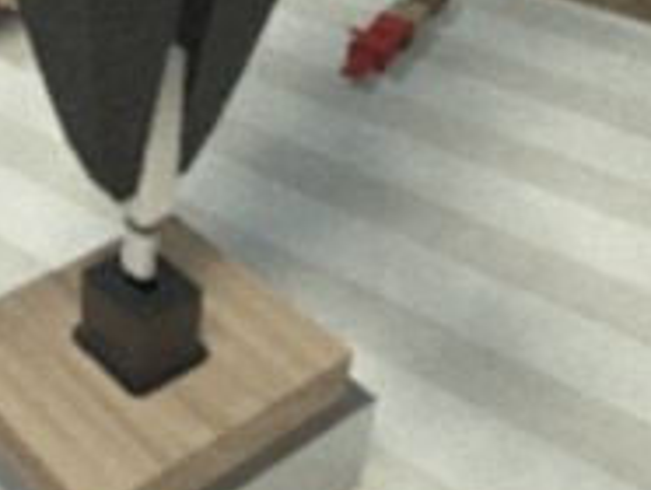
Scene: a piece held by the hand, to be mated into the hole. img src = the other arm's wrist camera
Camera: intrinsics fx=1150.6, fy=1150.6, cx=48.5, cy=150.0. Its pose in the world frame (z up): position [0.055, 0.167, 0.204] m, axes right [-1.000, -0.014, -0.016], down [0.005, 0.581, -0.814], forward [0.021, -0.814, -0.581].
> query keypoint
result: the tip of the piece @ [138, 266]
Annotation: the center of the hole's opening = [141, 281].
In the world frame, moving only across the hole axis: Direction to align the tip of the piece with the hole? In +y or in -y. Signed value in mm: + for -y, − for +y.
1.3
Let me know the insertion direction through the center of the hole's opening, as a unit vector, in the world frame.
[0.00, 0.00, -1.00]
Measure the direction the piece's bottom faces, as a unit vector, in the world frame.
[0.00, 0.00, -1.00]
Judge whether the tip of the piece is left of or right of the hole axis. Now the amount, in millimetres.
Left, 0.8 mm
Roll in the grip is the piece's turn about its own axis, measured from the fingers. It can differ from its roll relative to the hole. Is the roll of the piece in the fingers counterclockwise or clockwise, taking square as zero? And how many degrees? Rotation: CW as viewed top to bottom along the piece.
Can't tell exactly from this view: somewhere between 12° clockwise and 22° counterclockwise. A closer look or another angle would help.
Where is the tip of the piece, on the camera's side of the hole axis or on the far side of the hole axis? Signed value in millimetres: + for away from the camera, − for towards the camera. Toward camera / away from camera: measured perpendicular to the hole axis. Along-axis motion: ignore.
-1.4
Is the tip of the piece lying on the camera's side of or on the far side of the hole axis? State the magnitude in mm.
Camera's side, 1.4 mm
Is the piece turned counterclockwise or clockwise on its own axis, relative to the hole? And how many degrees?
Unclear from this view: probably between 7° clockwise and 27° counterclockwise. A closer look or another angle would help.
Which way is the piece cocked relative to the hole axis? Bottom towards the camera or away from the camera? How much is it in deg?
0°
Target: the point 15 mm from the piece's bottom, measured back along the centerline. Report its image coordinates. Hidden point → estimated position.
[141, 202]
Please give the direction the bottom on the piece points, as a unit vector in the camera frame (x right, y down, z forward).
[0.01, 0.81, 0.58]
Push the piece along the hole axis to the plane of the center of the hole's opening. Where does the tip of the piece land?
[137, 286]
